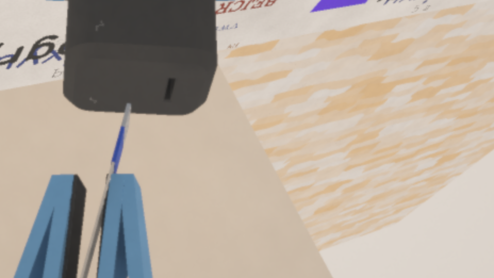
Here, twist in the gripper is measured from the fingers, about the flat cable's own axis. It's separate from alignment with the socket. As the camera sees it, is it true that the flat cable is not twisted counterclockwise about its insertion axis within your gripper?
Yes
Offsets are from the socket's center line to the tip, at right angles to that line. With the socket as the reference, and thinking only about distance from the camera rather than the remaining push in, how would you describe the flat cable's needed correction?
Further from the camera
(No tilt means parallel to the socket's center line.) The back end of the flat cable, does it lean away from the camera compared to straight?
No
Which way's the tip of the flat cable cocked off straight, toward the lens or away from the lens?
Away
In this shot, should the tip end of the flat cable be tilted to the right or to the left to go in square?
It should be tilted to the left.
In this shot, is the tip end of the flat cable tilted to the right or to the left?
It's tilted to the right.
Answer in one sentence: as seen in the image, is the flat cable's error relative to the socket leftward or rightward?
Its error is leftward.
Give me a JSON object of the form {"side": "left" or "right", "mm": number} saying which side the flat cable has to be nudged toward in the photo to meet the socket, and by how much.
{"side": "right", "mm": 6.7}
